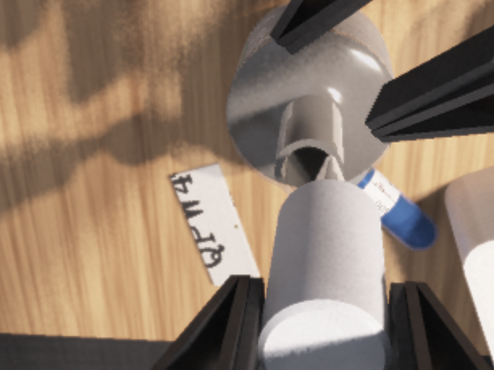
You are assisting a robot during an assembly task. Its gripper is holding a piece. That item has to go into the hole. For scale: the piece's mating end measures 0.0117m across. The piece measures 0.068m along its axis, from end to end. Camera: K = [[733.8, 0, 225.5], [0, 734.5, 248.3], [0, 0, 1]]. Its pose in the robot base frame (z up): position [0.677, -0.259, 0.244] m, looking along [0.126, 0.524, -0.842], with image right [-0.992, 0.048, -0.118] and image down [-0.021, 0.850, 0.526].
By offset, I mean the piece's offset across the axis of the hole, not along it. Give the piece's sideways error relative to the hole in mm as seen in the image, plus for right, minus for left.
+4.9 mm
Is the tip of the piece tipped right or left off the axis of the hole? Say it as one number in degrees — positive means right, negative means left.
1
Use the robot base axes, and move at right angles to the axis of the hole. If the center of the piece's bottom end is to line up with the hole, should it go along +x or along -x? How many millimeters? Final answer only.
+x, 4.9 mm
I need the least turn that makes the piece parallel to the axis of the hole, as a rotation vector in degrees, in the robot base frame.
[0, -1, 0]
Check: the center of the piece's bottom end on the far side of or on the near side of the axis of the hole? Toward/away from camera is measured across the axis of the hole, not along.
near side
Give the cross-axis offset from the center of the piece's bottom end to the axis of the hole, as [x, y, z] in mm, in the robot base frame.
[4.9, 5.5, 0.0]
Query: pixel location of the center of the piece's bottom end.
[330, 160]
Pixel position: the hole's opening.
[308, 171]
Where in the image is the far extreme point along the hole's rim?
[308, 194]
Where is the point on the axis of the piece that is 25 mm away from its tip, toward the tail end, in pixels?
[328, 214]
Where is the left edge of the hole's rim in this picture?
[281, 170]
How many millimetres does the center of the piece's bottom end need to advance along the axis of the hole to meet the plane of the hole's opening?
6.0 mm
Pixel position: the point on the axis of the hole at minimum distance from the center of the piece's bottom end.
[308, 182]
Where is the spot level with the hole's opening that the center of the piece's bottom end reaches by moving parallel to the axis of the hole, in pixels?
[330, 149]
